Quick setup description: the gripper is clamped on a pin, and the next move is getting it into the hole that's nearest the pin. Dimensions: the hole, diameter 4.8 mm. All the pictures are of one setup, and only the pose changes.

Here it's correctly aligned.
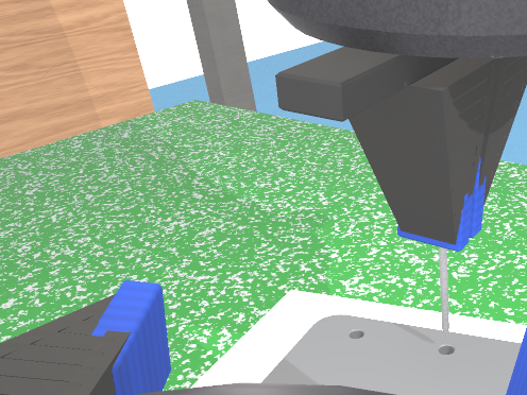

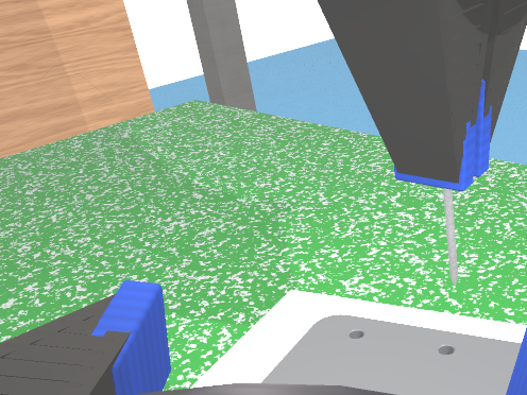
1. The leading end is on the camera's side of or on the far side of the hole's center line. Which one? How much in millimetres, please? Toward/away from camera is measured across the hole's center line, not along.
camera's side, 2 mm
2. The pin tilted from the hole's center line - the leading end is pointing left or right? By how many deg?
right, 2.5°
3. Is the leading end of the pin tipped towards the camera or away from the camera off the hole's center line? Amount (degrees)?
away, 5.6°
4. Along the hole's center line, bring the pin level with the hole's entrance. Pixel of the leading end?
[456, 353]

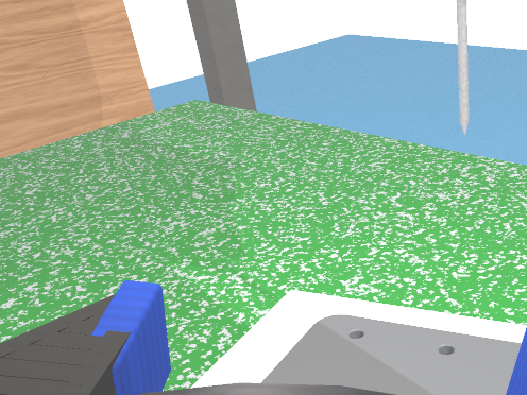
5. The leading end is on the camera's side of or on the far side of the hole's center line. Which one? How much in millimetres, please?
camera's side, 4 mm
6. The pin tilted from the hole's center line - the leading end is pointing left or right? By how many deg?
right, 0.5°
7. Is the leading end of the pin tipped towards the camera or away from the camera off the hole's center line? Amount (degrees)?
towards, 4.5°
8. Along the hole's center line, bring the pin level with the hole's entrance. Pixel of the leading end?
[467, 355]

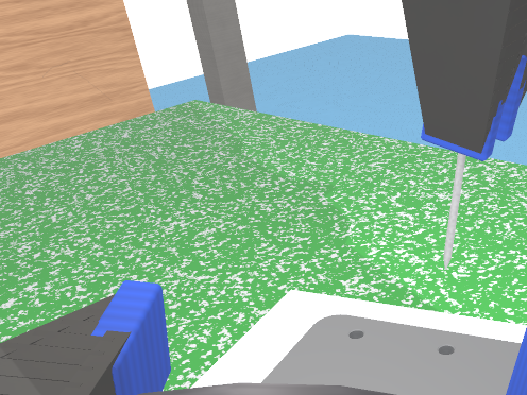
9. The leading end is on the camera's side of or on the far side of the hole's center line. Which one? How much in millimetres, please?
camera's side, 1 mm
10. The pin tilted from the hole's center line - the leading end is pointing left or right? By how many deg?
left, 10.2°
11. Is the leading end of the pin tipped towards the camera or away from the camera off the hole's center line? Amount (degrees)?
towards, 24.1°
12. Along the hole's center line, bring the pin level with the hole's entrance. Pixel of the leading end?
[448, 351]

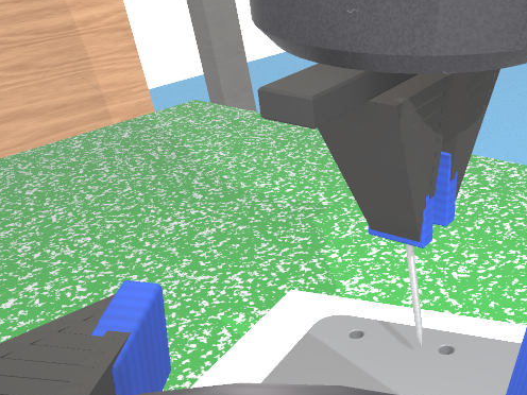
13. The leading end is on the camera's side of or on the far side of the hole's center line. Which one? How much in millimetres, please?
camera's side, 2 mm
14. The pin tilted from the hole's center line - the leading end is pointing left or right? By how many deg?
right, 3.6°
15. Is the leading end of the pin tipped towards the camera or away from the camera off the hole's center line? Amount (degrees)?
towards, 30.6°
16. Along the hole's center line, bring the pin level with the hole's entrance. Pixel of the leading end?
[421, 354]

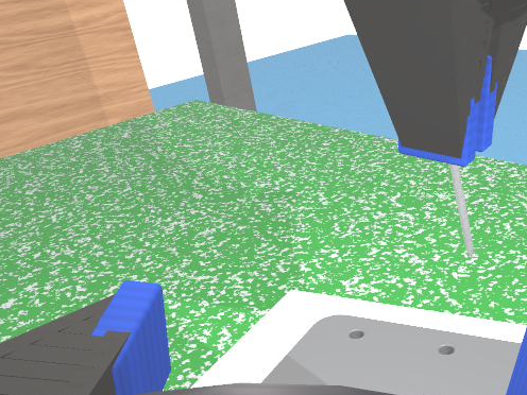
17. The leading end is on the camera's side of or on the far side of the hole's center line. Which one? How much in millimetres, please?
far side, 7 mm
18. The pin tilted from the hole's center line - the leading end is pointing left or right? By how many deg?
right, 8.8°
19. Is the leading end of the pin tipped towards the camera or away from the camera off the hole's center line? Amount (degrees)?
away, 5.4°
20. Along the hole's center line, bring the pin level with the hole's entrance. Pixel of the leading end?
[472, 336]

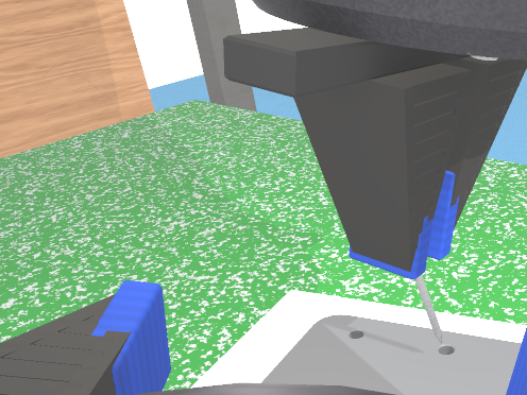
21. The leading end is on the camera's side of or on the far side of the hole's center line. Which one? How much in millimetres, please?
camera's side, 6 mm
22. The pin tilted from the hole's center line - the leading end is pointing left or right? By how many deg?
right, 12.4°
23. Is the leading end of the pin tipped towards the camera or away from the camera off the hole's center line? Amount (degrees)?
away, 9.5°
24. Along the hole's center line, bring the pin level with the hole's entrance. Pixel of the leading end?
[442, 362]

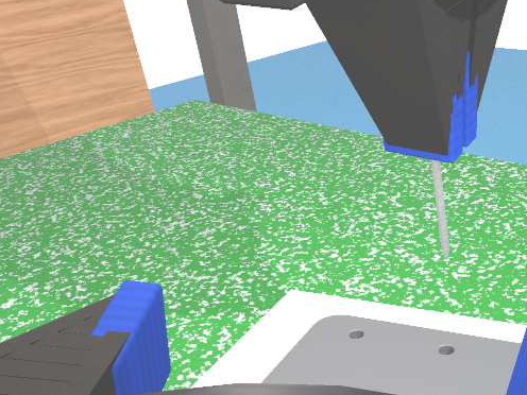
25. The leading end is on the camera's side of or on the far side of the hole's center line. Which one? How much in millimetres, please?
far side, 1 mm
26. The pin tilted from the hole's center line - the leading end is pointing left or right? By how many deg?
right, 4.0°
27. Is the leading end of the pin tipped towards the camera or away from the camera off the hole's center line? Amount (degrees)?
away, 6.2°
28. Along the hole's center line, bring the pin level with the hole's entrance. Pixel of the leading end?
[449, 346]
